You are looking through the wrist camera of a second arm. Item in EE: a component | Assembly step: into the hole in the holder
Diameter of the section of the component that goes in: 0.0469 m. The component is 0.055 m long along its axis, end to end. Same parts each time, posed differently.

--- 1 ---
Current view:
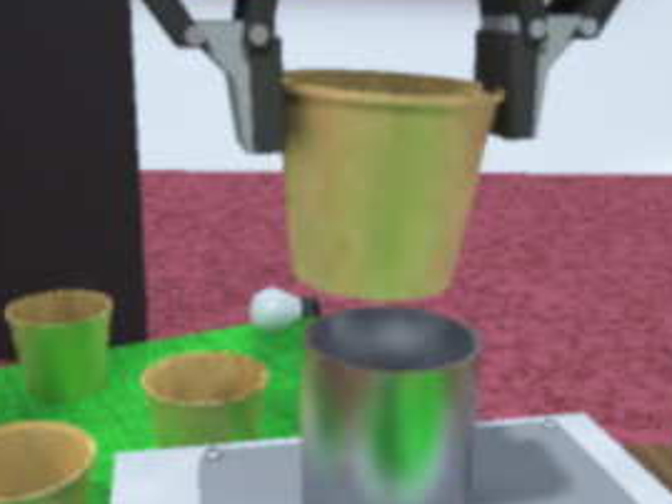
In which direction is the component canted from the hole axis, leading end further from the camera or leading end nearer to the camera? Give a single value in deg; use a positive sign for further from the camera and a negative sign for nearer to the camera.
2

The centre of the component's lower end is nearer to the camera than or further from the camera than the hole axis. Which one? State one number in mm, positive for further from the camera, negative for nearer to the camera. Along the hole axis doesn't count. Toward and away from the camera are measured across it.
-4.7
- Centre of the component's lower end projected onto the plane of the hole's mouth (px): (369, 341)

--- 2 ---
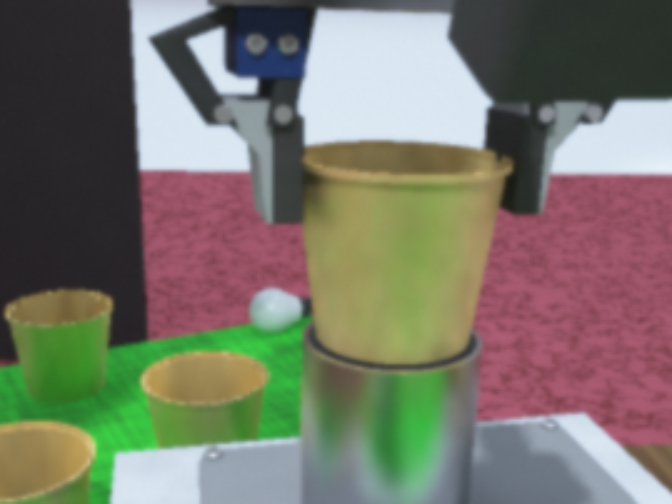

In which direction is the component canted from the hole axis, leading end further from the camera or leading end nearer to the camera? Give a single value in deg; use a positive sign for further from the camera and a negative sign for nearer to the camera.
0

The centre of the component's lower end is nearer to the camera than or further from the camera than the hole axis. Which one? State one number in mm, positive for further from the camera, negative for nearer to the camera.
0.0
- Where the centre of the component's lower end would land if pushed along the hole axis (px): (391, 336)

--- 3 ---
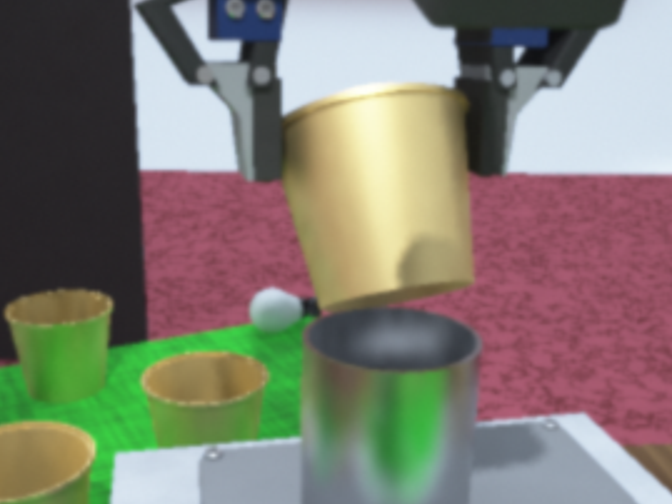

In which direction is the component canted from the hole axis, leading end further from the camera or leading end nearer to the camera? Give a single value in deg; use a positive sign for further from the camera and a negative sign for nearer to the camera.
-24

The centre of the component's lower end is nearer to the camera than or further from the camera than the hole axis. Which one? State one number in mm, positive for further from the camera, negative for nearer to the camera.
-0.6
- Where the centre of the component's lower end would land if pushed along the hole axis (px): (395, 337)

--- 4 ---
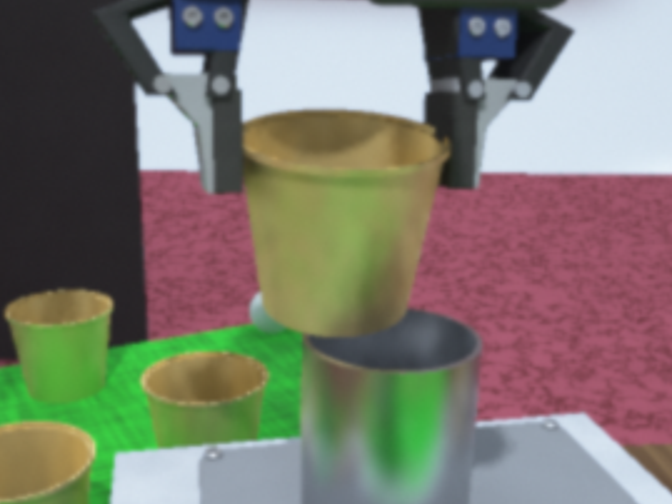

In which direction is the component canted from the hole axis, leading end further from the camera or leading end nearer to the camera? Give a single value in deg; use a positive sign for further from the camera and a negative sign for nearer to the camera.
8

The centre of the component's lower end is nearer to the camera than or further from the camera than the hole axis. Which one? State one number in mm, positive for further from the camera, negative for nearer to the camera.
14.7
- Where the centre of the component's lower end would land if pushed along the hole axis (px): (334, 317)

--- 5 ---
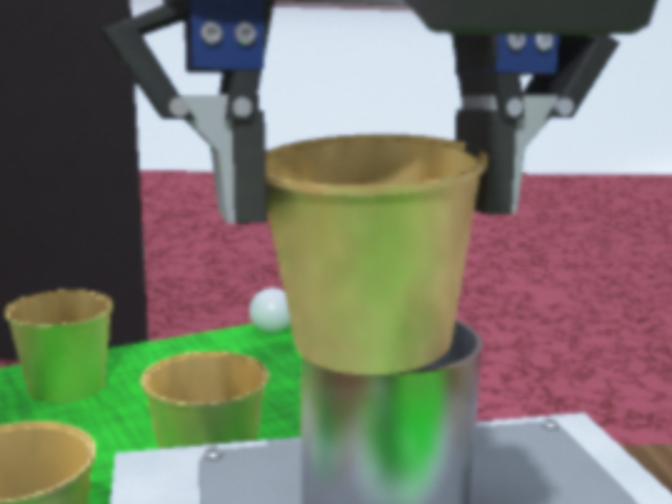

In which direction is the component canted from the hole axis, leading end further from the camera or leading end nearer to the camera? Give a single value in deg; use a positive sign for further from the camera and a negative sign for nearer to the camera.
4

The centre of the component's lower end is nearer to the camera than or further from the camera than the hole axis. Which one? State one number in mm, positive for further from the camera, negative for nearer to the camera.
-7.0
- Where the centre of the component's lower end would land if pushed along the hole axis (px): (372, 344)

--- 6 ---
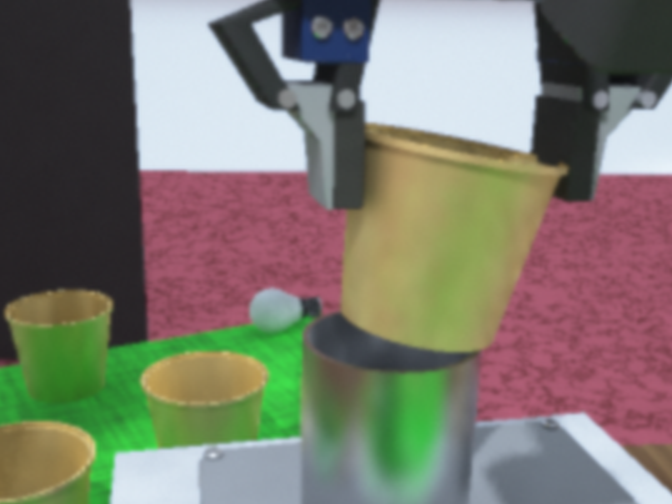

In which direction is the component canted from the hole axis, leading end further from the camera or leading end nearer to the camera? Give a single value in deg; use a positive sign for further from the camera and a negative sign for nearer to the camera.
-3

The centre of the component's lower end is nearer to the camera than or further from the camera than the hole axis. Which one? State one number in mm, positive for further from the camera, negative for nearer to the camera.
-0.9
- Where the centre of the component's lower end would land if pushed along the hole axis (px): (415, 338)
